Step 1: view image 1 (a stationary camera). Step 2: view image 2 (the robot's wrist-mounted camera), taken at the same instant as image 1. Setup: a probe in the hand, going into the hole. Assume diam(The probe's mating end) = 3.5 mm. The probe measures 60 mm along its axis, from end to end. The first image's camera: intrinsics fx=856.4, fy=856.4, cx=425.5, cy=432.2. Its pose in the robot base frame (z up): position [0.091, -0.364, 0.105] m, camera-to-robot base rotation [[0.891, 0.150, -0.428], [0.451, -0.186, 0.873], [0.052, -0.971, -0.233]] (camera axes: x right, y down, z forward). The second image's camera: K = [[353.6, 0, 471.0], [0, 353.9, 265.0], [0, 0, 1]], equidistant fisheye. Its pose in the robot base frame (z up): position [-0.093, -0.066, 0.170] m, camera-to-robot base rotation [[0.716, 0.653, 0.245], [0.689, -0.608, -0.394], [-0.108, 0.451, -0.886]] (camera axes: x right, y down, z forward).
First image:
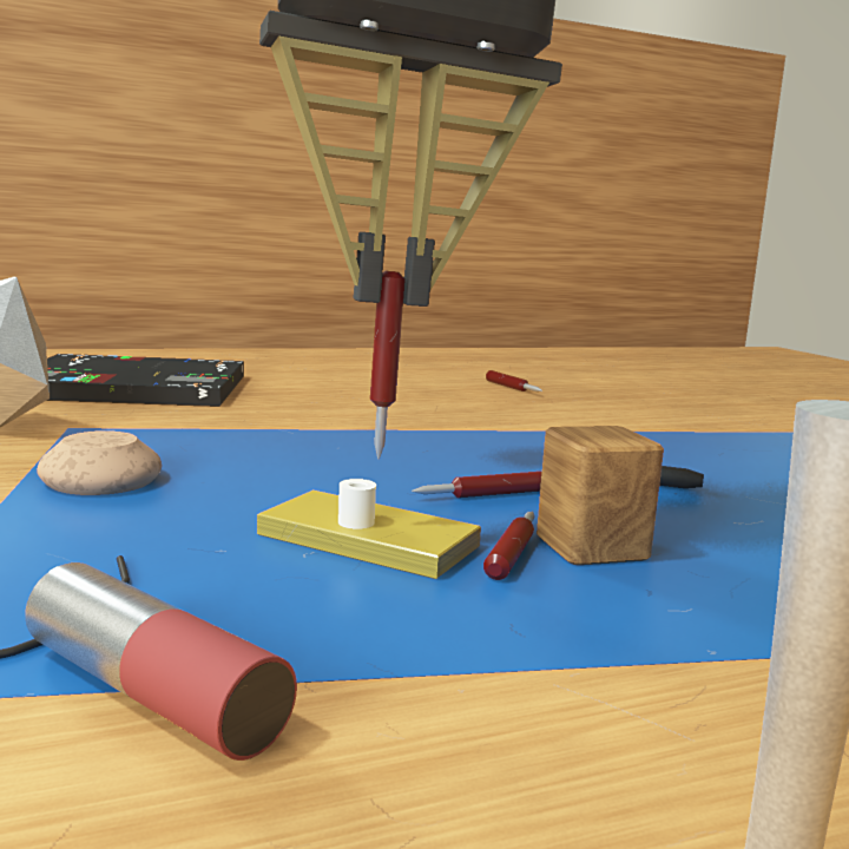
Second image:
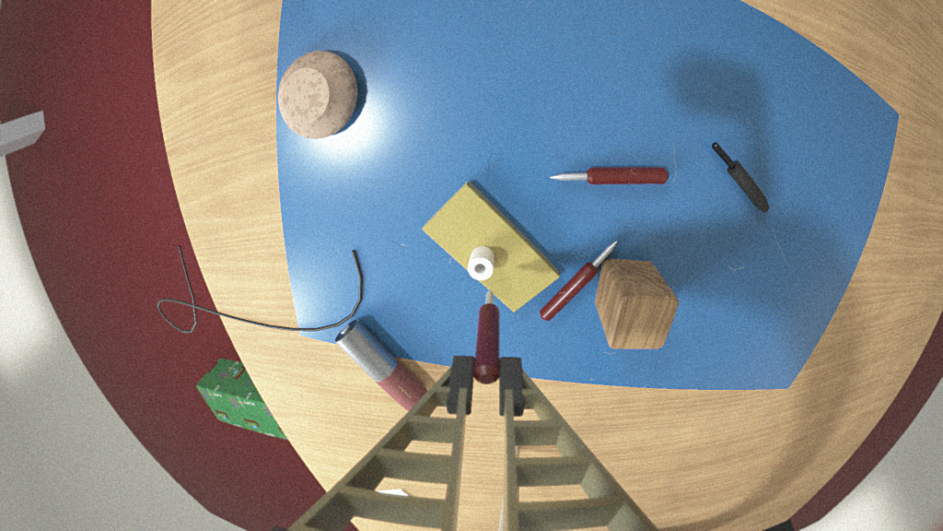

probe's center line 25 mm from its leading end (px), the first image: [384, 383]
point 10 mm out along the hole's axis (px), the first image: [358, 455]
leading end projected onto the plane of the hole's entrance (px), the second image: [491, 279]
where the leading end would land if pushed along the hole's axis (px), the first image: [377, 488]
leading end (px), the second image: [490, 289]
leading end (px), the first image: [378, 459]
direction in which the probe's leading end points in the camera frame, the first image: [-0.08, 0.98, 0.18]
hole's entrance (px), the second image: [480, 269]
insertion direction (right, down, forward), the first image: [-0.05, 0.97, 0.23]
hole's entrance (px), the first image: [357, 484]
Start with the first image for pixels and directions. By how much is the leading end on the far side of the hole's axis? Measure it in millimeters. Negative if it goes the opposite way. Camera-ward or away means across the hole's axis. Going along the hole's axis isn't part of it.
-3.7
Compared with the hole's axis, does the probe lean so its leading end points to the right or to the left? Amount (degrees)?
2 degrees left
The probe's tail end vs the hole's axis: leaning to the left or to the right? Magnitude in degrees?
2 degrees right
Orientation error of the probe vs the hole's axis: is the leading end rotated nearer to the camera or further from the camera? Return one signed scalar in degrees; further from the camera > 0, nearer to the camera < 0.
-3
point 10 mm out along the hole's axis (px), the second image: [478, 279]
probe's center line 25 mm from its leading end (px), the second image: [488, 319]
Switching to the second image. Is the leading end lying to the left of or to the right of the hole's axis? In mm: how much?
5.9 mm right
